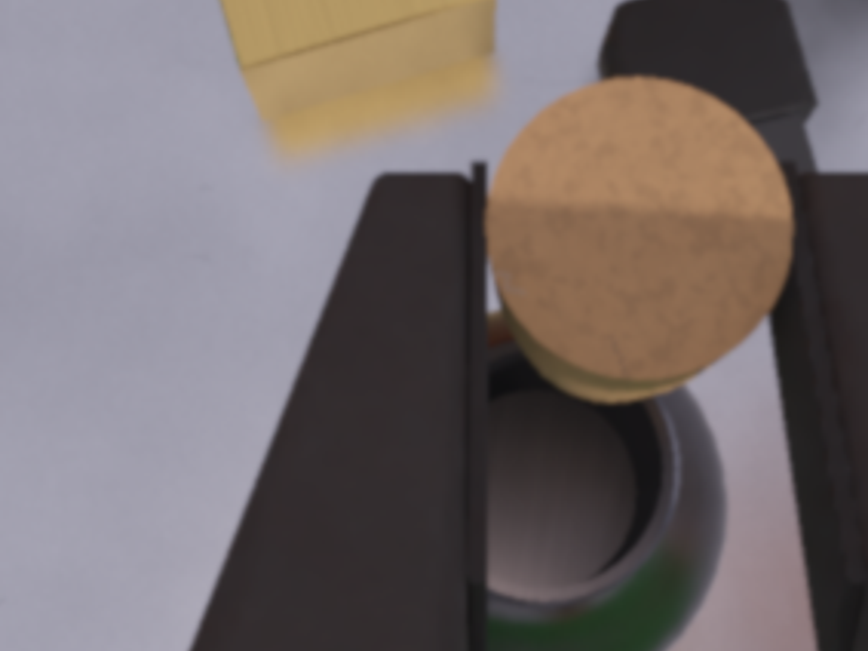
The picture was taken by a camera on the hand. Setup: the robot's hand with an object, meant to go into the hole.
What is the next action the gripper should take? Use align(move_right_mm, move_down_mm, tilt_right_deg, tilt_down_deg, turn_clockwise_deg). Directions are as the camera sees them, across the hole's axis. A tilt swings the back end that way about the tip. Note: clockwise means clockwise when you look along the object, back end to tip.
align(-5.1, 12.5, 0, 0, 0)
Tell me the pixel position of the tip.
[610, 301]
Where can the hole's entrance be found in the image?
[544, 466]
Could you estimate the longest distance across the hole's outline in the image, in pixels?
240
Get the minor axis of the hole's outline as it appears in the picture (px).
235
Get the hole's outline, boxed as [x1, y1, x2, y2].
[426, 348, 663, 588]
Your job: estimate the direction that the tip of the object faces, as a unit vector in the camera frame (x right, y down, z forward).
[0.00, 0.24, 0.97]
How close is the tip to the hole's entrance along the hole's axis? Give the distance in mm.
Hard to tell from nearly end-on: about 0 to 17 mm. A side view would help.
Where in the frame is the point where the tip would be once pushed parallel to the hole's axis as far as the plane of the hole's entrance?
[604, 316]
